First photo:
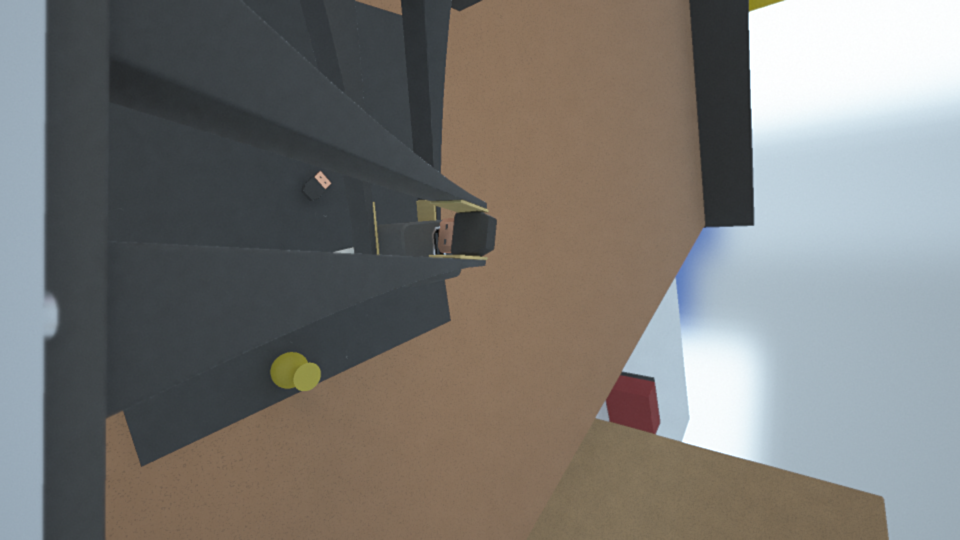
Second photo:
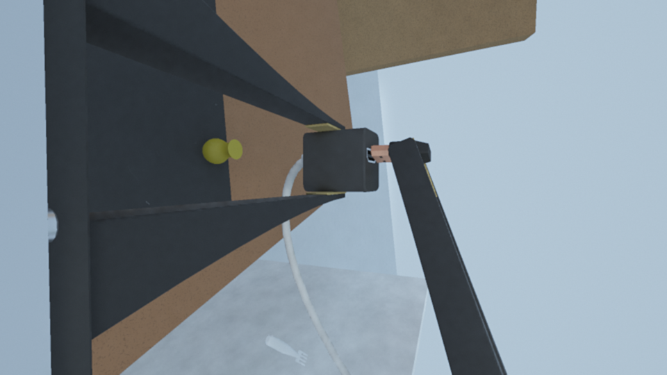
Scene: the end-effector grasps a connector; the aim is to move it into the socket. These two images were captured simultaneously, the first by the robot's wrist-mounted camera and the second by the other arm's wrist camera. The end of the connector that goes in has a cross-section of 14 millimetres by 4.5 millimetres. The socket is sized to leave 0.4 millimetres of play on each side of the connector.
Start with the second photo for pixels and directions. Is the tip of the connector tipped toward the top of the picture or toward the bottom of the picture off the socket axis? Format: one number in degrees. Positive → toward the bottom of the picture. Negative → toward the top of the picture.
0

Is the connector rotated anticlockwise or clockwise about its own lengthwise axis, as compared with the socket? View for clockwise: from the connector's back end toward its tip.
clockwise

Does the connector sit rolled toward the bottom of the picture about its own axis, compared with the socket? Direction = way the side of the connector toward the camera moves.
no

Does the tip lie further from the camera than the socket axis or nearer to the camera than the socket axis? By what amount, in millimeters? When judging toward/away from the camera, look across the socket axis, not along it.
nearer, 4.5 mm

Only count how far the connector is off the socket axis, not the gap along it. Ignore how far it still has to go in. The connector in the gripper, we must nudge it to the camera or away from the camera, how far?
Away from the camera, 4.5 mm.
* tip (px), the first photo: (442, 235)
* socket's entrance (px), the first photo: (438, 246)
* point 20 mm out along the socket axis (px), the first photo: (474, 245)
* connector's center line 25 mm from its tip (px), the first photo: (489, 233)
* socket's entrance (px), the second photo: (371, 155)
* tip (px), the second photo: (374, 155)
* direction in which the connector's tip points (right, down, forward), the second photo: [-0.91, 0.00, 0.42]
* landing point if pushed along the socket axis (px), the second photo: (368, 155)
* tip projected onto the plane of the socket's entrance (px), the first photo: (437, 235)
